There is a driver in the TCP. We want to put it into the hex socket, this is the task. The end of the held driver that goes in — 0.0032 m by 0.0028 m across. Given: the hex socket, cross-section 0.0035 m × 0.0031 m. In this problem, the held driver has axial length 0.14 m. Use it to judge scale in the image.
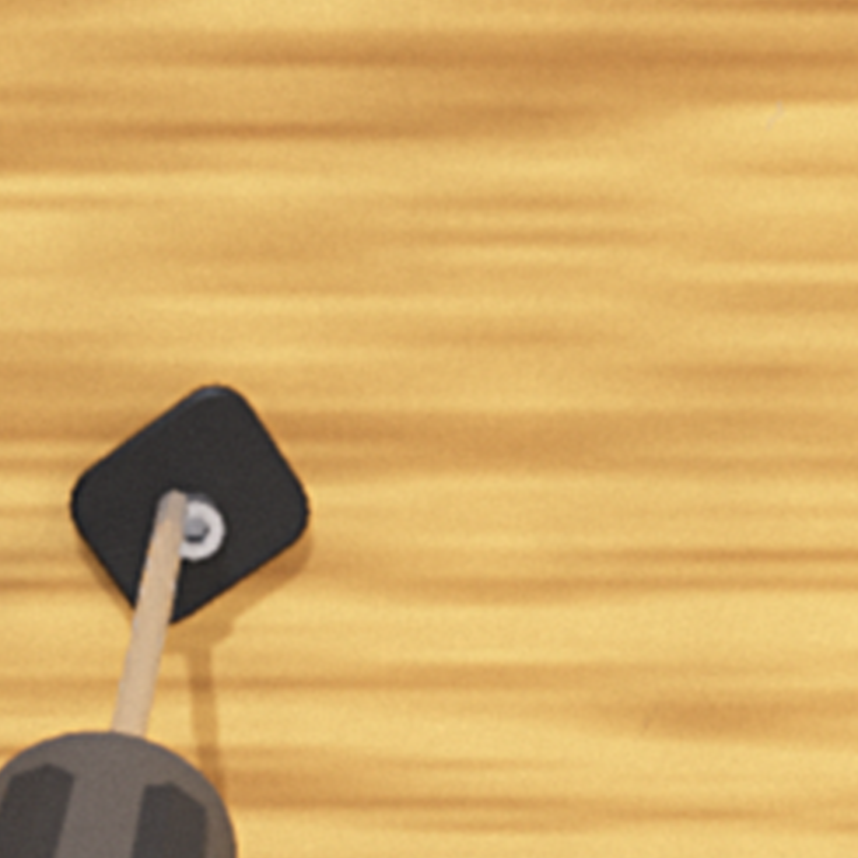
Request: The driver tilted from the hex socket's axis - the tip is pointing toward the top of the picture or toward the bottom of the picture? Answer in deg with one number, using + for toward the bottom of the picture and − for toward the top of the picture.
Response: -6.0
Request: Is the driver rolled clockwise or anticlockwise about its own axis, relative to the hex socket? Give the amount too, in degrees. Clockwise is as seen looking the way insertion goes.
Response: Unclear from this view: somewhere between 26.0° clockwise and 3.0° anticlockwise. A closer look or another angle would help.
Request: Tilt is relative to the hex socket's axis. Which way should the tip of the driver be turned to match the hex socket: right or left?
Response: Left
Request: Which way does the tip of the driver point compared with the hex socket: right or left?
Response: Right
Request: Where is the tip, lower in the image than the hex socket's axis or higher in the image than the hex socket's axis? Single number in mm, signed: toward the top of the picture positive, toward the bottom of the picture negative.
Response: 3.7
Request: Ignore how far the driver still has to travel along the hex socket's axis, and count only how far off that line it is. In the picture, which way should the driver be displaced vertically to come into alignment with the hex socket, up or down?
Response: Down
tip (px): (175, 504)
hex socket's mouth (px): (194, 530)
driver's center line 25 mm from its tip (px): (157, 591)
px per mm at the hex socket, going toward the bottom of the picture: 9.1
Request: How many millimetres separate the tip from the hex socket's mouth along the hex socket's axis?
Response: Hard to tell when looking along the axis: about 0 to 10 mm. A look from the side would settle it.
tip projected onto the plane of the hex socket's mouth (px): (173, 496)
